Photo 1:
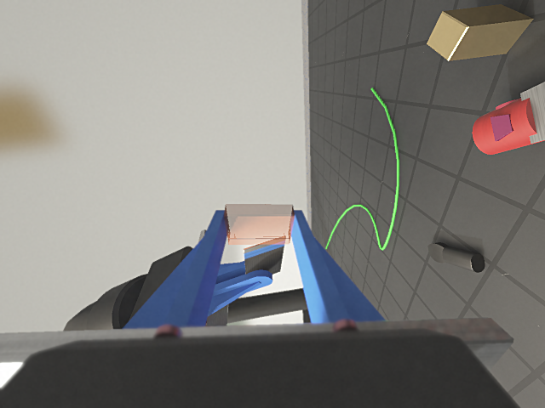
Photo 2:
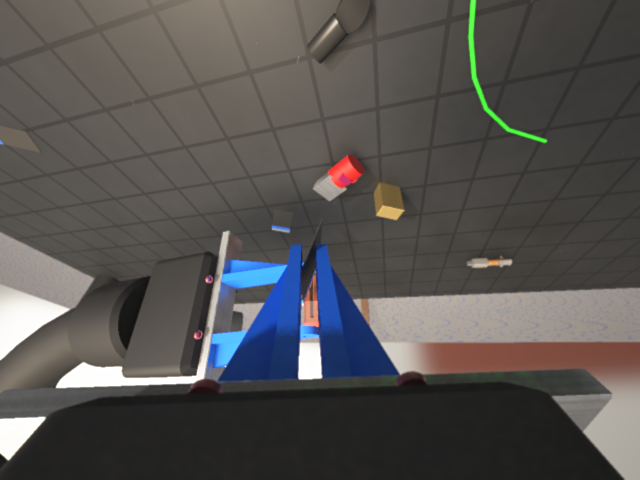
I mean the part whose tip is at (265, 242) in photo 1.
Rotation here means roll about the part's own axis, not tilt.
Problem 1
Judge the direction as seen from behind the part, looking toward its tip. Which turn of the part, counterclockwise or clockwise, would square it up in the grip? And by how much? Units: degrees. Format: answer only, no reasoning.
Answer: Counterclockwise, 20°
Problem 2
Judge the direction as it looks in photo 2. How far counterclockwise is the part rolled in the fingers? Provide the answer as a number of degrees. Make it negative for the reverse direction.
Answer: -20
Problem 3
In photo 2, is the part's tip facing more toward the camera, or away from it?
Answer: Away
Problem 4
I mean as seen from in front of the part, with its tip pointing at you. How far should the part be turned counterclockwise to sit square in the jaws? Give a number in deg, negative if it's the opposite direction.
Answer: -20
